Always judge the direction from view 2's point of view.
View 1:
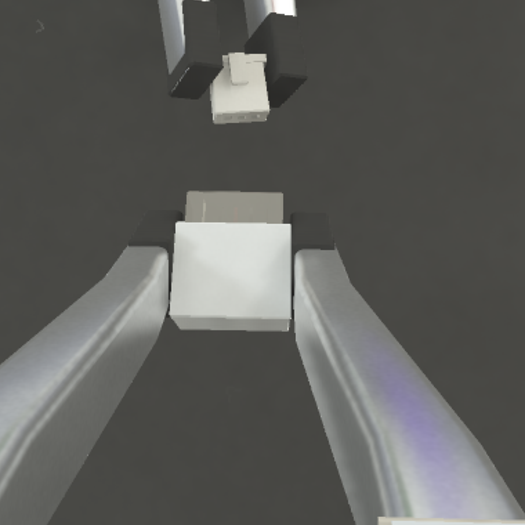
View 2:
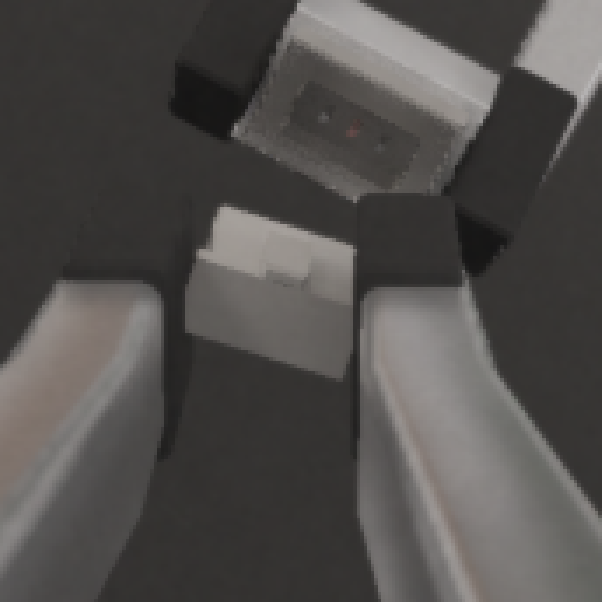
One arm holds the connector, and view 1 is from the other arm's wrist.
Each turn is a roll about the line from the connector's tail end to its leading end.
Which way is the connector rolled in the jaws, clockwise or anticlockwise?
Clockwise
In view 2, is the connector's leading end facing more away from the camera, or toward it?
Away
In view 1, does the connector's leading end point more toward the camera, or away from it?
Toward
